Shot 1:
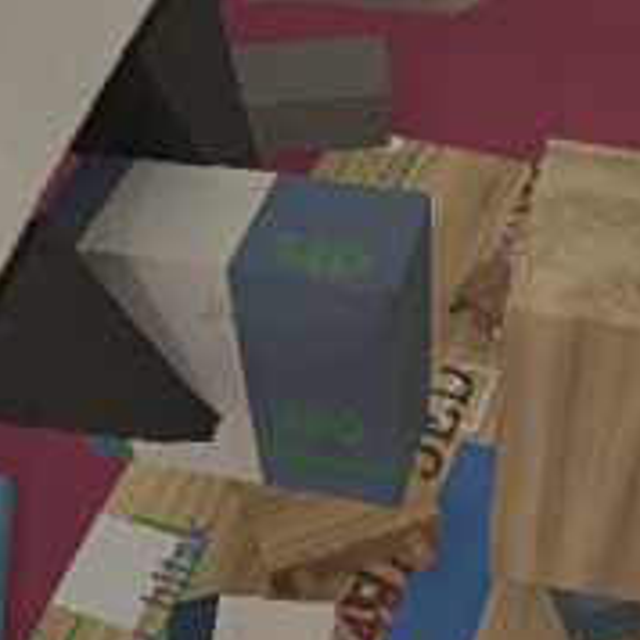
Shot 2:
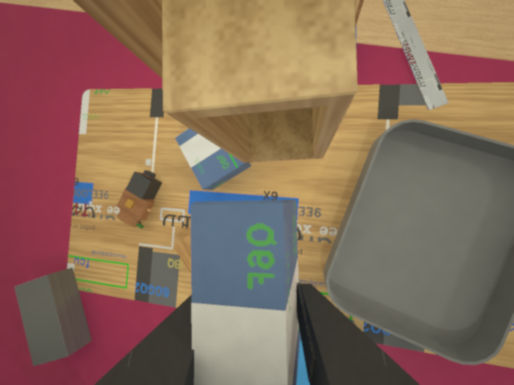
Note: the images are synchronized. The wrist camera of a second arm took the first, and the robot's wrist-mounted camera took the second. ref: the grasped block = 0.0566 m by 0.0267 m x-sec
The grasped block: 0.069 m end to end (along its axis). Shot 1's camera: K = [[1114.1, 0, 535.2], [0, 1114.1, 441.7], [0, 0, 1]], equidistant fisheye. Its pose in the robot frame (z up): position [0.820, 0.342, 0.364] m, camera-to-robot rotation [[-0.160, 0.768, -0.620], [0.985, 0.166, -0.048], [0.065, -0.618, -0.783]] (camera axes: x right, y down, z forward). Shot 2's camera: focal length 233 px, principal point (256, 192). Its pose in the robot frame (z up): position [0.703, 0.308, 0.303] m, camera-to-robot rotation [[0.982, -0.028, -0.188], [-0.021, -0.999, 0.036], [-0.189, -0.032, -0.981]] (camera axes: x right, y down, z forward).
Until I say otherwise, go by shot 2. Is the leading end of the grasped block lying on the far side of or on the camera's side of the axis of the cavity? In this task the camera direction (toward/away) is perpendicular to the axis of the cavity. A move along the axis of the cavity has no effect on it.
far side
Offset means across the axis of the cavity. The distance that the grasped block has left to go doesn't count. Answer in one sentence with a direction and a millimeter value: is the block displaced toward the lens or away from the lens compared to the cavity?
It is displaced 11 mm away from the lens.
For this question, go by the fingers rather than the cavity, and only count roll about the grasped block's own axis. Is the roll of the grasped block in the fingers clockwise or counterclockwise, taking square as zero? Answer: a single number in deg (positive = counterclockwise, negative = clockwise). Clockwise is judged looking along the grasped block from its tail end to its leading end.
13
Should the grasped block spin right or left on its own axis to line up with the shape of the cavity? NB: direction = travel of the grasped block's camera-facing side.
right
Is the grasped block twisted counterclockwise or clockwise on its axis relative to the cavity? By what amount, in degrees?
counterclockwise, 2 degrees
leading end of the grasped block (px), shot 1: (415, 360)
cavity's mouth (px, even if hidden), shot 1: (515, 370)
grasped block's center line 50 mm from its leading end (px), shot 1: (165, 320)
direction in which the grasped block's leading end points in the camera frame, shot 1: [0.99, 0.17, -0.05]
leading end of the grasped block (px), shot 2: (257, 200)
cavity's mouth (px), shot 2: (273, 144)
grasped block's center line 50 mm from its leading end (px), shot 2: (260, 330)
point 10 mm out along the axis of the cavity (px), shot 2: (274, 173)
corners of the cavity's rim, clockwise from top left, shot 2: (193, 118), (327, 105), (313, 157), (249, 160)
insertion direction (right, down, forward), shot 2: [-0.02, -1.00, 0.04]
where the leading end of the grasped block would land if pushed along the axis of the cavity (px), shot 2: (256, 151)
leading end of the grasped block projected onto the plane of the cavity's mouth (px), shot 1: (519, 376)
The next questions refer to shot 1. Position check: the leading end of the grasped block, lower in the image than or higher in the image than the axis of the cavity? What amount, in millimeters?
lower, 1 mm
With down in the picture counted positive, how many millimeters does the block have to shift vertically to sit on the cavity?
-1 mm
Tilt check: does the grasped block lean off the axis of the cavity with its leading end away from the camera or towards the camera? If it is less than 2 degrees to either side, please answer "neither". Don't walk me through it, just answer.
neither
